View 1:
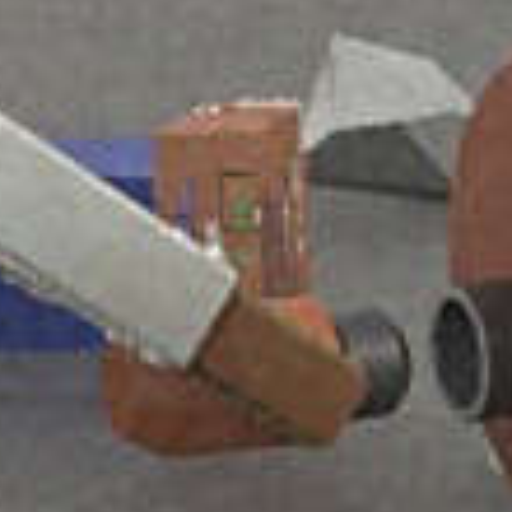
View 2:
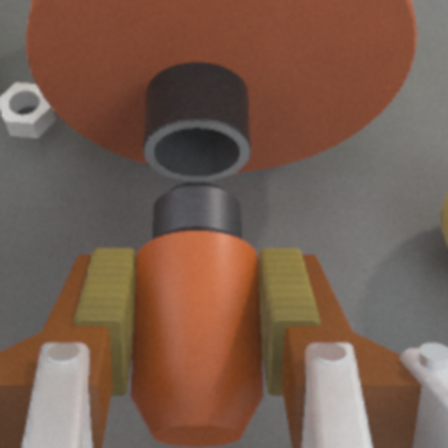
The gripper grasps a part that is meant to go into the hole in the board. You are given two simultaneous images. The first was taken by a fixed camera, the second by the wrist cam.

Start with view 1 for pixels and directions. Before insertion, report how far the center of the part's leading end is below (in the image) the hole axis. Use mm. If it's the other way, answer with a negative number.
0.0
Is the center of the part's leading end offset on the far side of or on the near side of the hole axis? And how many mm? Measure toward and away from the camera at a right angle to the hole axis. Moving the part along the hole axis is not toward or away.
0.0 mm
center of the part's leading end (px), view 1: (395, 360)
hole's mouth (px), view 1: (457, 353)
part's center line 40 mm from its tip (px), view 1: (162, 385)
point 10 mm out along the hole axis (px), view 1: (400, 359)
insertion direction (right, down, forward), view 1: [0.97, -0.07, 0.23]
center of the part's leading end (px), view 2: (197, 198)
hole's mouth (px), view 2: (197, 153)
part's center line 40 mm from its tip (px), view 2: (197, 393)
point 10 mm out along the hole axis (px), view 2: (197, 194)
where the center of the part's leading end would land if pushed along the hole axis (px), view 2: (197, 153)
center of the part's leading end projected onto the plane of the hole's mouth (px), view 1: (457, 353)
